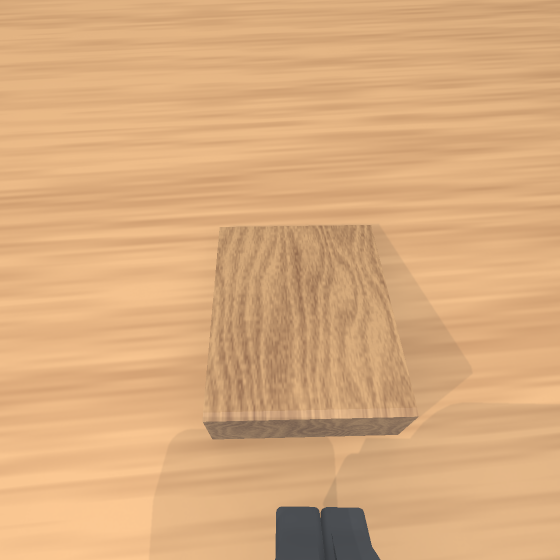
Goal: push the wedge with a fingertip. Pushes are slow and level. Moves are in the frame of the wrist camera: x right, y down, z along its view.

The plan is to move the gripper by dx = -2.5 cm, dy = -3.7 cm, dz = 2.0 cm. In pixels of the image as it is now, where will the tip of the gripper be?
(216, 339)

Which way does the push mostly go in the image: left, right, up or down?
up

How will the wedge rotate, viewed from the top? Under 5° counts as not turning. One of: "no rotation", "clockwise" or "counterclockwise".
clockwise

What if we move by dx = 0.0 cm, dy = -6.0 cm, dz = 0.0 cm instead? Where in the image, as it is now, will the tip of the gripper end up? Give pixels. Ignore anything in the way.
(319, 245)
